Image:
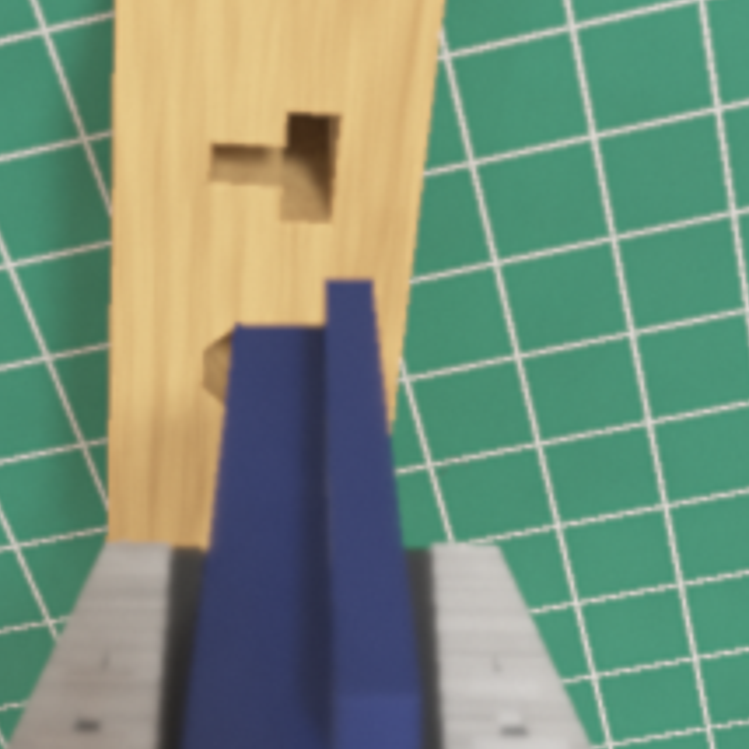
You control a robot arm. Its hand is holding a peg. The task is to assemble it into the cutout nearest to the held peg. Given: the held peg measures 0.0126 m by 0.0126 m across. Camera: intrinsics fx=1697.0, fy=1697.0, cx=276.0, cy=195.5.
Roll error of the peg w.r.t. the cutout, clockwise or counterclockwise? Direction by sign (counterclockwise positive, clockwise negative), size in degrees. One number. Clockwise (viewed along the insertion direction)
3.6
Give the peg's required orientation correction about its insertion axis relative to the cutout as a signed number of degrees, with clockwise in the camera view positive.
3.6°
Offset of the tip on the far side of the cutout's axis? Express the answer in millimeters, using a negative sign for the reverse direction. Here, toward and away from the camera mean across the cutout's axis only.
-3
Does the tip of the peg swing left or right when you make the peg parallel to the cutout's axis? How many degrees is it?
left, 0.4°
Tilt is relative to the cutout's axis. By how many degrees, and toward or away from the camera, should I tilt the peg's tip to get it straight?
14.1 degrees, toward the camera.
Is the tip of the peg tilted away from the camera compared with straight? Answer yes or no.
yes
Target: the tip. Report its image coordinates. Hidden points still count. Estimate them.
(302, 341)
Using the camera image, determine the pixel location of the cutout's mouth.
(272, 168)
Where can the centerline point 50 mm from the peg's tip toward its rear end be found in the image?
(300, 629)
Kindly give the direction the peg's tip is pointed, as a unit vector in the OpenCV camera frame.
[0.02, -0.28, 0.96]
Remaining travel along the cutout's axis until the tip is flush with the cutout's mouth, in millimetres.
37 mm
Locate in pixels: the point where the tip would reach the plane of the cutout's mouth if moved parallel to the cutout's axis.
(303, 146)
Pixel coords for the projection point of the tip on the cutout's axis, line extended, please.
(266, 366)
